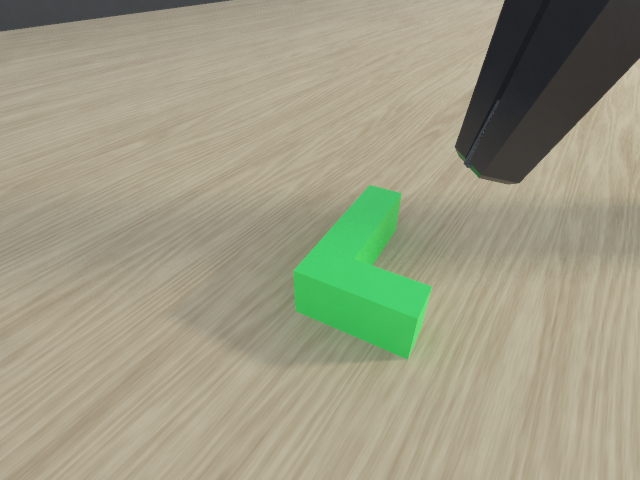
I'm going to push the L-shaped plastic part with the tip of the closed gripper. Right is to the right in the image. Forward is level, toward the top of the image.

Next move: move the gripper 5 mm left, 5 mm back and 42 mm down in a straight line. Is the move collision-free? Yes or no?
Yes
